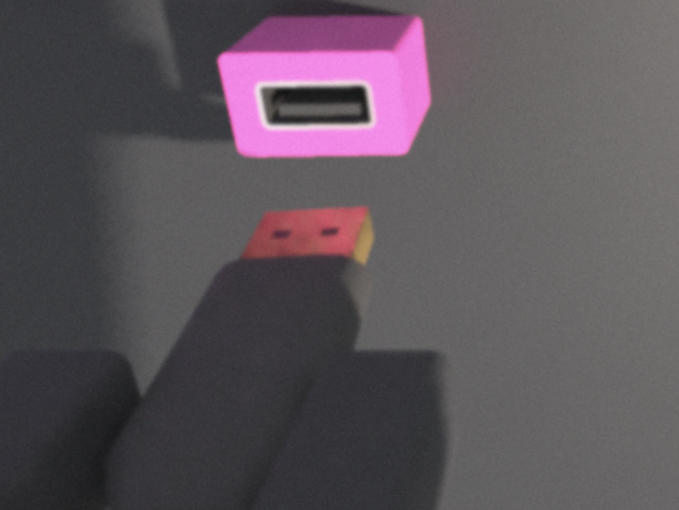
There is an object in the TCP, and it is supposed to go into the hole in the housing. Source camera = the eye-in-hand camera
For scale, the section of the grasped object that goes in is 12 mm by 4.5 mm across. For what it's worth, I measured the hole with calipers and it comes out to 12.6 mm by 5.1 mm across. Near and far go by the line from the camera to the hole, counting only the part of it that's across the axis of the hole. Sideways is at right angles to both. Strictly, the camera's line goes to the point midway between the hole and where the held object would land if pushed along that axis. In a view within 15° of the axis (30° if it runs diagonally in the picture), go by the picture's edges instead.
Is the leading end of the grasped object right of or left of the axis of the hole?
Right
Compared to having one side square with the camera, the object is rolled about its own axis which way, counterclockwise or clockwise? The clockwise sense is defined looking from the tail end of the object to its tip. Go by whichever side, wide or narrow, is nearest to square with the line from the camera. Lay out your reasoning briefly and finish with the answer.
Across its tip, its midline runs from [268, 227] to [371, 222]
Square to the camera, that would run from [270, 206] to [368, 243]
So it's rolled about 28° counterclockwise
Answer: Counterclockwise
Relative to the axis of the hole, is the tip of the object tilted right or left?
Left
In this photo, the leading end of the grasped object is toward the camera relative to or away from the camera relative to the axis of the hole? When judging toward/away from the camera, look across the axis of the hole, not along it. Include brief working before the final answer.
Tip at [320, 225], hole at [316, 105]
Gap along the axis ≈ 6.3 mm
Pushed straight in, it lands at [334, 200]
Its miss has a component of 72.1 px away from the camera
Scale that way ≈ 7.16 px/mm
Offset = 72.1 / 7.16 = 10.1 mm
Answer: Away
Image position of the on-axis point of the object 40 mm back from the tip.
[205, 485]
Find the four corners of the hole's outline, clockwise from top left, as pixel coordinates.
[258, 86], [366, 84], [372, 124], [266, 125]
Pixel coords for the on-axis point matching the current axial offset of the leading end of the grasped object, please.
[299, 126]
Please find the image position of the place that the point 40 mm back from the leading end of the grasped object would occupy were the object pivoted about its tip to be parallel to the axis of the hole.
[169, 485]
